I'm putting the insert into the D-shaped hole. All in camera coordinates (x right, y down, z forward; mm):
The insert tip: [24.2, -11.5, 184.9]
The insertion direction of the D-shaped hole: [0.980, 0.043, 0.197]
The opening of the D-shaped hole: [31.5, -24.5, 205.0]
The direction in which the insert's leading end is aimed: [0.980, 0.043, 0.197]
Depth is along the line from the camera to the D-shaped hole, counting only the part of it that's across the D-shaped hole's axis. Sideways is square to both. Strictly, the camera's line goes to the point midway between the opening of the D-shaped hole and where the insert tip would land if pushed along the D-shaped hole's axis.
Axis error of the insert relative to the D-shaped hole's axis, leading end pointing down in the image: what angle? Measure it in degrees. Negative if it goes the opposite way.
0
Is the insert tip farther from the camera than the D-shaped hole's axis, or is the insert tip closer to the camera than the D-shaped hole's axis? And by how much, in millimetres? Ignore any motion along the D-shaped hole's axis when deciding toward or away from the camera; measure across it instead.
Closer, 19.7 mm
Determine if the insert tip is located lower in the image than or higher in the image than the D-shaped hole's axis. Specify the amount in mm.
Lower, 11.3 mm
